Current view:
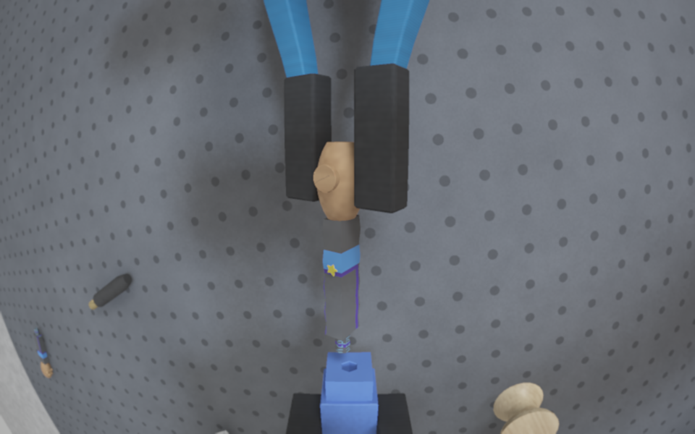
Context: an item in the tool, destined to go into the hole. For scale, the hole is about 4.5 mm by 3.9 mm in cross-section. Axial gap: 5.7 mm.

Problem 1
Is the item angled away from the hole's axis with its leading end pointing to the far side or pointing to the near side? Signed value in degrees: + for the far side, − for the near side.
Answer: 0

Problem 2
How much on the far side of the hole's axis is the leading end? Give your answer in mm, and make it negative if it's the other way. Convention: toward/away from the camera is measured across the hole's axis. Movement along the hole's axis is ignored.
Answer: 0.2
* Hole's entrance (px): [349, 366]
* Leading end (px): [342, 349]
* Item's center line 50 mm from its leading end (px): [341, 155]
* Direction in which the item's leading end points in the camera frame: [0.00, 0.97, 0.23]
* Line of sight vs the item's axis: 53°
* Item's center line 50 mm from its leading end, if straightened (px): [341, 155]
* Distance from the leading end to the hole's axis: 1.7 mm
